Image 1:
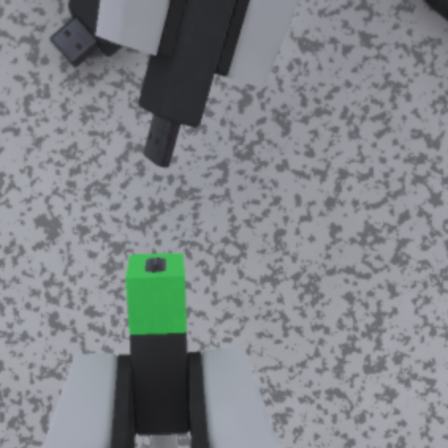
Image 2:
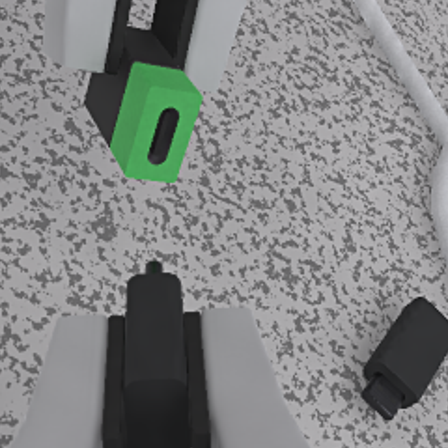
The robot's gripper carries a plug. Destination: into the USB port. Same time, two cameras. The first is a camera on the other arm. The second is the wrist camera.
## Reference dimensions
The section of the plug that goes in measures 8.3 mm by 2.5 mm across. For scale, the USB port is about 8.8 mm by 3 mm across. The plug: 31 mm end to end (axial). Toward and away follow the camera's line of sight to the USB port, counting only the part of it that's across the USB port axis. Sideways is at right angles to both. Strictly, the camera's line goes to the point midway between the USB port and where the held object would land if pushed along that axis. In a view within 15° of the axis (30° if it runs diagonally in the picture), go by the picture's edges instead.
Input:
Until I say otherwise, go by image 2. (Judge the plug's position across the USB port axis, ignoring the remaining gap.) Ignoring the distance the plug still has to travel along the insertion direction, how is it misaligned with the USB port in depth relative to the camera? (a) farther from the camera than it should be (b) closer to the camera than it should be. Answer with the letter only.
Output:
a

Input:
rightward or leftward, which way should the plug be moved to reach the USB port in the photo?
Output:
rightward

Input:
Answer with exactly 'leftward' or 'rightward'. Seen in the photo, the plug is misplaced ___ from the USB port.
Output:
leftward

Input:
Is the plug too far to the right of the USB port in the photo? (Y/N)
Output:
N

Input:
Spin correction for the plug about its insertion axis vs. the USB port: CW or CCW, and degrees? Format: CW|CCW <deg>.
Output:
CW 19

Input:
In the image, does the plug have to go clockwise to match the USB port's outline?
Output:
Yes.

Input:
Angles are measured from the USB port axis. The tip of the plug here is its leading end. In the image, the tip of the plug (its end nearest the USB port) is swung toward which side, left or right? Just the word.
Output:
right

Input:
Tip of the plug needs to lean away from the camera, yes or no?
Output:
No

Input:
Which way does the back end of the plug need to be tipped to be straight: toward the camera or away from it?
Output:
The back end needs to be tipped away from the camera.
